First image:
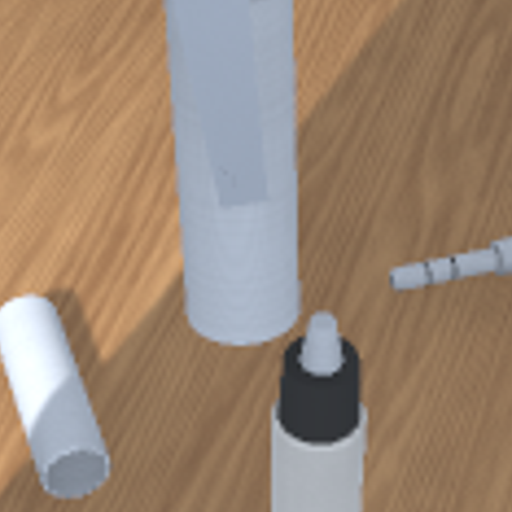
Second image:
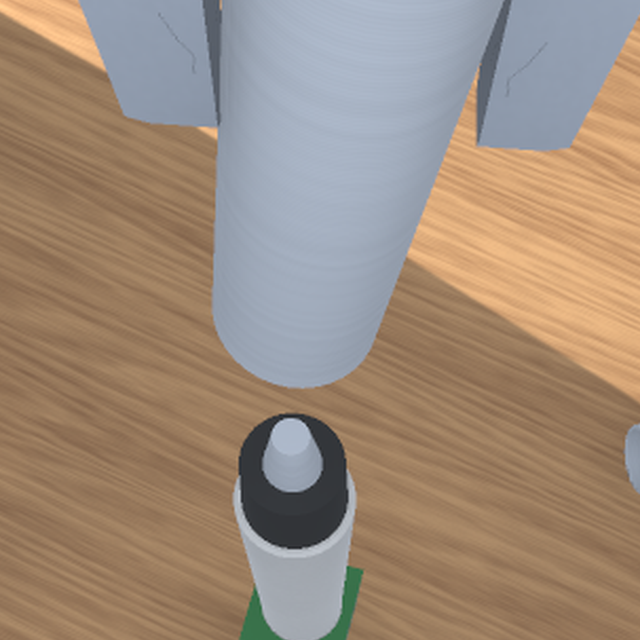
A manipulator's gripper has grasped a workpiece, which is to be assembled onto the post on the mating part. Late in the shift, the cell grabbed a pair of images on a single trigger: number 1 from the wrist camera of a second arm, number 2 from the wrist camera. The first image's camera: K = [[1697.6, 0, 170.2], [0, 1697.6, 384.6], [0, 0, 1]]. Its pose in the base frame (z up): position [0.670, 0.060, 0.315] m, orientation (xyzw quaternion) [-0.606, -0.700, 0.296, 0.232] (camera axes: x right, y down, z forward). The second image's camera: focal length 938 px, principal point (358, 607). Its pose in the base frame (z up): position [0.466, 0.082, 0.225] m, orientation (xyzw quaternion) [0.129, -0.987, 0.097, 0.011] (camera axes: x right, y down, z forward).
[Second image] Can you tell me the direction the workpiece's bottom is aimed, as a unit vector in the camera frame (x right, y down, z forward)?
[-0.17, 0.20, 0.96]

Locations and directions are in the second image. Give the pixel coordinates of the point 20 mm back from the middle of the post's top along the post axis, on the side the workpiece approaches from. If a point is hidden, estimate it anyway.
(284, 349)

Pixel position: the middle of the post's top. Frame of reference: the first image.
(323, 321)

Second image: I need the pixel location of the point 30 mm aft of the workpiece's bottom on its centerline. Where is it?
(337, 105)

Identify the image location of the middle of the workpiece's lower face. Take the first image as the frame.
(243, 311)

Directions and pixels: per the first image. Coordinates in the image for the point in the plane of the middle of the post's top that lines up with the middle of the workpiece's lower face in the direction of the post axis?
(243, 326)

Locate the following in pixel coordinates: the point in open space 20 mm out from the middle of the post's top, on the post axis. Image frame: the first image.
(327, 223)

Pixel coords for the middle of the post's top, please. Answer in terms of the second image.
(290, 436)

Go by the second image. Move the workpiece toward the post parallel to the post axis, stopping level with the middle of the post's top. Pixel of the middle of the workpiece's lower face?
(296, 326)

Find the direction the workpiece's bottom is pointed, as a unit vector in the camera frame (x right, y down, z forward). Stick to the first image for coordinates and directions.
[0.06, 0.78, 0.63]

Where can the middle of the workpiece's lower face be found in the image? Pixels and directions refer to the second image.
(295, 311)

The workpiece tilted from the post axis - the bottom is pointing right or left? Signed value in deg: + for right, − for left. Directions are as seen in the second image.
-7

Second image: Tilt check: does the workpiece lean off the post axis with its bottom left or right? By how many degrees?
left, 7°

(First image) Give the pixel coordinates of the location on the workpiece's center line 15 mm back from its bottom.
(239, 231)

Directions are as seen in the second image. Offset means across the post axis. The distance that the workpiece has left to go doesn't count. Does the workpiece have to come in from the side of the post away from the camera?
Yes

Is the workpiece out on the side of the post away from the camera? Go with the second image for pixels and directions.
Yes

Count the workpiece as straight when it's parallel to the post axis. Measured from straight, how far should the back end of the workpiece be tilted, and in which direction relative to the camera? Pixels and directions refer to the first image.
7°, toward the camera
